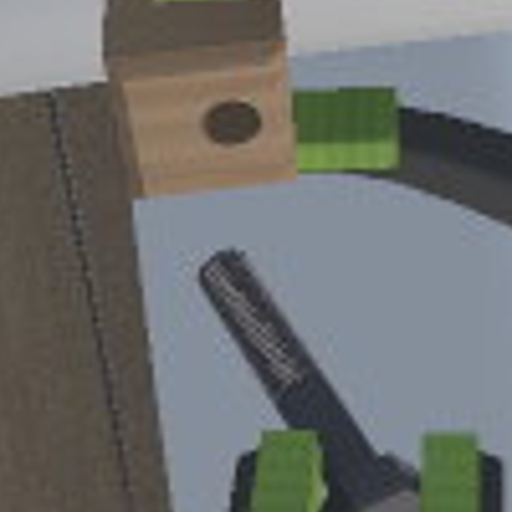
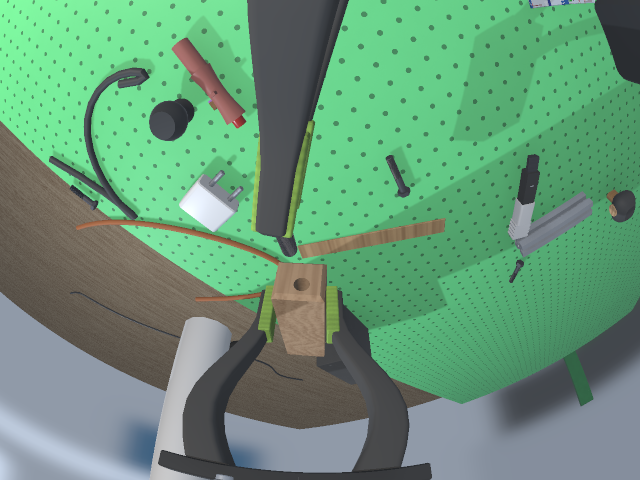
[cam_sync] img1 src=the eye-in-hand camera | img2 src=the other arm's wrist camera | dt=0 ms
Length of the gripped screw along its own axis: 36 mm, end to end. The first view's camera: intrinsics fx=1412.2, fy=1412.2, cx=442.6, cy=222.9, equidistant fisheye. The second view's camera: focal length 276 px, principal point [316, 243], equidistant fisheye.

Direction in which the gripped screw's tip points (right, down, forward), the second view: [0.04, 0.39, 0.92]
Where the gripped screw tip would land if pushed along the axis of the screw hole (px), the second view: [293, 278]
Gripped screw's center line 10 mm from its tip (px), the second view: [286, 239]
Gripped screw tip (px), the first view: [221, 269]
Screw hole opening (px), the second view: [301, 284]
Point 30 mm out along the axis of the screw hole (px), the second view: [296, 232]
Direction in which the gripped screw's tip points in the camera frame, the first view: [-0.51, -0.63, 0.58]
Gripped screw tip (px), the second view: [289, 250]
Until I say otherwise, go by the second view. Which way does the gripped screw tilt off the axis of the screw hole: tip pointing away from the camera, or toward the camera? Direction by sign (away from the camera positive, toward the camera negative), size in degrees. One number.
+20.8
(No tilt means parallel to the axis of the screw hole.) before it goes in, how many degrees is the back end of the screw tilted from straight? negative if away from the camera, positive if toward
+20.8°
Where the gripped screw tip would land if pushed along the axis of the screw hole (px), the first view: [212, 149]
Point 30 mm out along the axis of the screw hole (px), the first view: [250, 331]
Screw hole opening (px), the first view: [231, 123]
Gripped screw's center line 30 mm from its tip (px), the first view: [356, 477]
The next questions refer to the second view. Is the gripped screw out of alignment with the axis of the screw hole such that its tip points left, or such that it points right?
Right
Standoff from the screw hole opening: 18.3 mm
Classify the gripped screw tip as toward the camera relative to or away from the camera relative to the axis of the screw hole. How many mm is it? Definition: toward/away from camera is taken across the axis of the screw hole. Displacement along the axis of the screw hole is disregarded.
Away, 3.3 mm
